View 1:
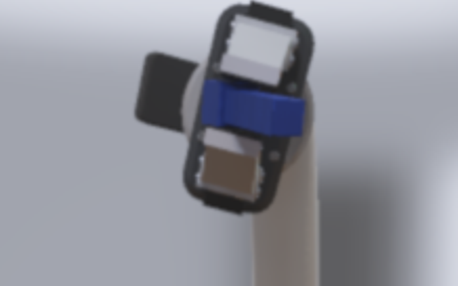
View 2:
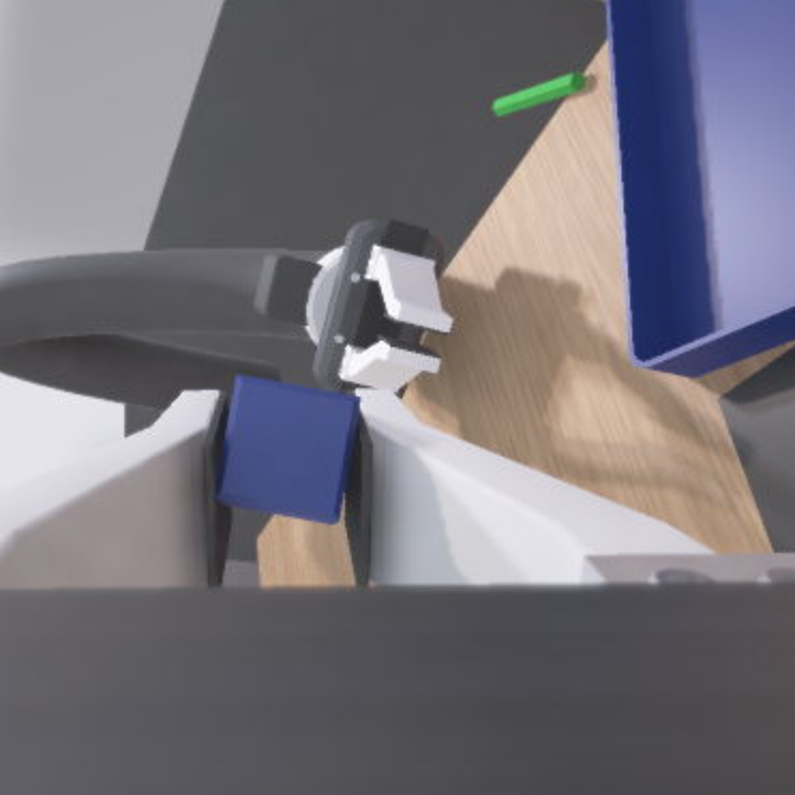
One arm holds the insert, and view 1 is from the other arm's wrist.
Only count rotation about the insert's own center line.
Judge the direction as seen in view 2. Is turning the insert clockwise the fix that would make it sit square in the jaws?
no
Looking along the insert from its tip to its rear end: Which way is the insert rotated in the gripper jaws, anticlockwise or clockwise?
anticlockwise
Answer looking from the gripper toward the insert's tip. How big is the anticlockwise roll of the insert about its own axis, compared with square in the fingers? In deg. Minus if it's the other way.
-11
